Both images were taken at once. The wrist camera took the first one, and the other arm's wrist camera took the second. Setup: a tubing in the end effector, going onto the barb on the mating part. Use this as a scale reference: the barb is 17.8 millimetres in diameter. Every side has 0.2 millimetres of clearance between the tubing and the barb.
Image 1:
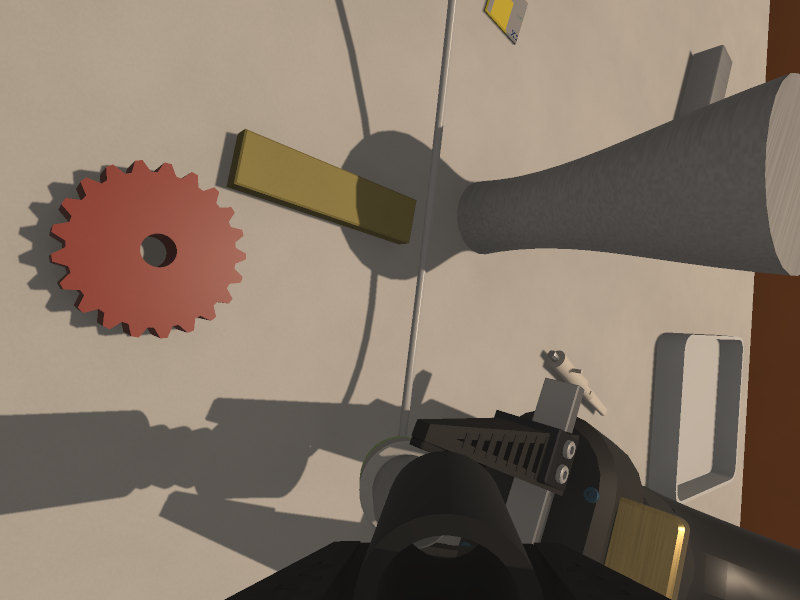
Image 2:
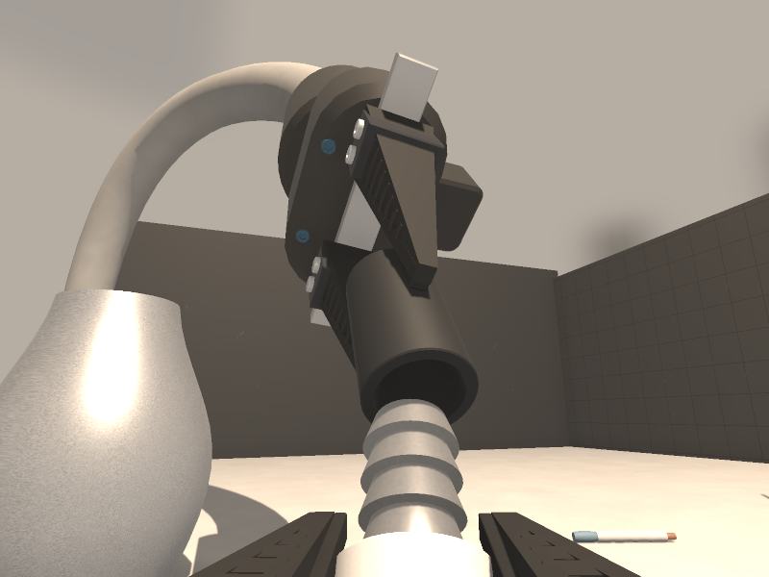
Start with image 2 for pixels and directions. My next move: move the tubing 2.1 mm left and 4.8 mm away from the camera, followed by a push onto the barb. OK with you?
Not yet. Swing the tubing's tail end 9.8° right and 5.2° towards the camera, pivoting on its leading end. Then make that move, and slide it straight on.
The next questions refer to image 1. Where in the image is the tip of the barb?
[417, 509]
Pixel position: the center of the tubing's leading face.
[444, 510]
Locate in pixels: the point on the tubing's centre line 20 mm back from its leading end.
[445, 550]
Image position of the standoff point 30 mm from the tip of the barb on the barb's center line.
[438, 548]
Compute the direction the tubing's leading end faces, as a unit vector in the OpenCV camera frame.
[0.08, 0.11, 0.99]
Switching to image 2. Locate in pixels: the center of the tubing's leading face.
[420, 395]
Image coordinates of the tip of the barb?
[410, 421]
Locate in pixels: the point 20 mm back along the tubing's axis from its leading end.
[402, 332]
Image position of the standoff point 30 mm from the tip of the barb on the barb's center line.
[408, 319]
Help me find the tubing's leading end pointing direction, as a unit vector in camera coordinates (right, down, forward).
[0.14, 0.53, -0.84]
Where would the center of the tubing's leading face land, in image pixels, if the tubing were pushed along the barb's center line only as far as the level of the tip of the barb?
[420, 406]
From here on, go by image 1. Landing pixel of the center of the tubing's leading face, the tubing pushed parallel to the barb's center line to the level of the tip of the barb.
[442, 508]
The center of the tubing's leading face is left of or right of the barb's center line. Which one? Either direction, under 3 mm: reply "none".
right
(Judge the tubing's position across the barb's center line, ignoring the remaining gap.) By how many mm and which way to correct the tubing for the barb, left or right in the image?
5.2 mm left
